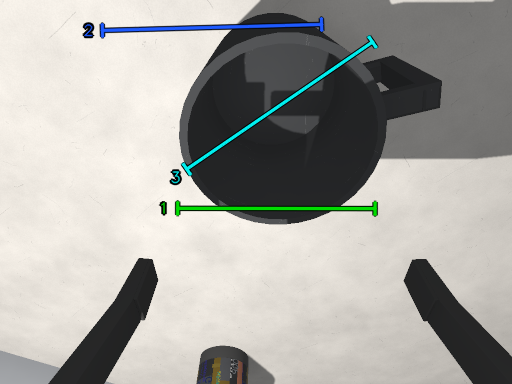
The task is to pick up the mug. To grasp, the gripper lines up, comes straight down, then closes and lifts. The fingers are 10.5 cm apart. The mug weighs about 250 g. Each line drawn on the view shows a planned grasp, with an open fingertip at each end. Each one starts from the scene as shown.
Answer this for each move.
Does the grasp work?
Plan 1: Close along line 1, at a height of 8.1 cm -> No
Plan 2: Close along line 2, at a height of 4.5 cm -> No
